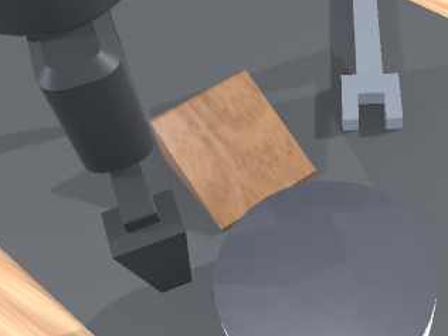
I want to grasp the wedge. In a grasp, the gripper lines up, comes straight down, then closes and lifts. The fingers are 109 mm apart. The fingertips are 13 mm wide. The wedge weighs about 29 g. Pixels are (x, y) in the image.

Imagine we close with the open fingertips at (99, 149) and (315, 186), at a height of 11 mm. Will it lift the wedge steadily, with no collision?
No
